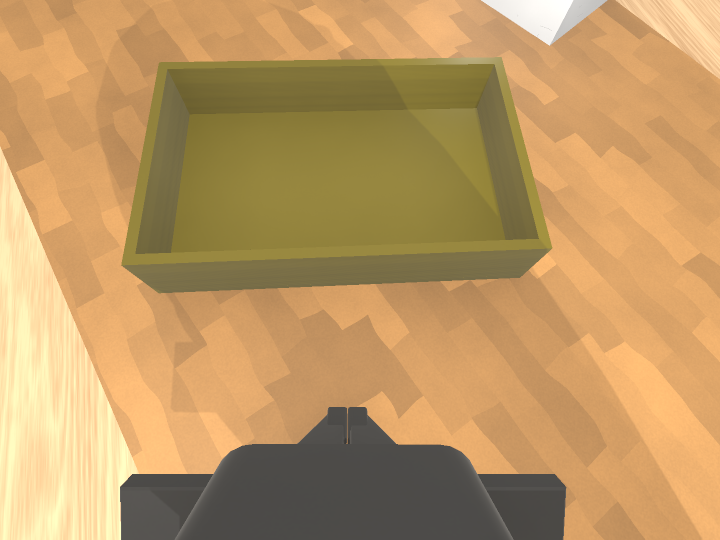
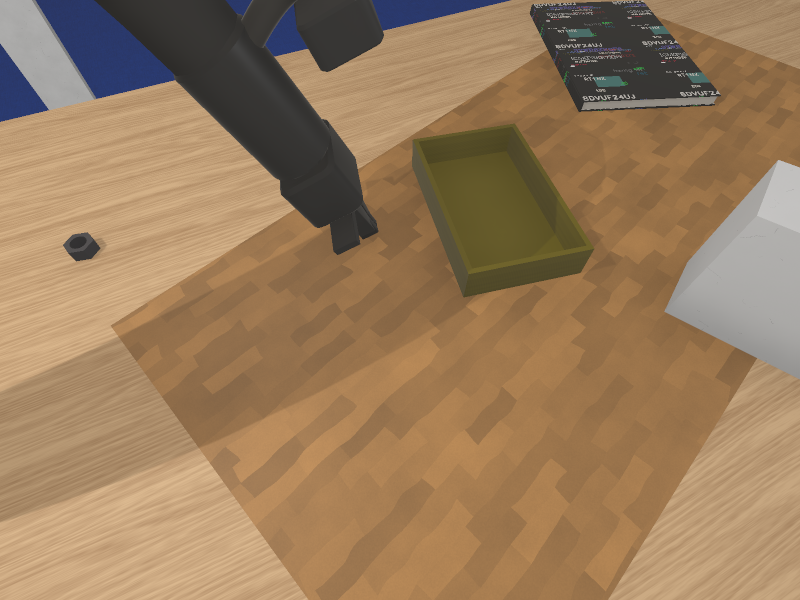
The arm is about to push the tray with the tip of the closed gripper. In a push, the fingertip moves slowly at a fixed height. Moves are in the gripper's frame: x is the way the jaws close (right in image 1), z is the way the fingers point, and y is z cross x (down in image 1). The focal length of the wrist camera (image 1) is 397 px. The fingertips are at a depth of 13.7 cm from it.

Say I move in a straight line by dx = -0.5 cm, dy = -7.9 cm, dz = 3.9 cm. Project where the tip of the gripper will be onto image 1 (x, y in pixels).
(337, 206)

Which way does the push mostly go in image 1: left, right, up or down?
up

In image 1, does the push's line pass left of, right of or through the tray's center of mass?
Through it

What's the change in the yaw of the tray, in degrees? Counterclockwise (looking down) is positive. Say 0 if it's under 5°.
0

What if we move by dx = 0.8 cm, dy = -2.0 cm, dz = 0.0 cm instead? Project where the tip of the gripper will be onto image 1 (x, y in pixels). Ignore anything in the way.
(372, 371)
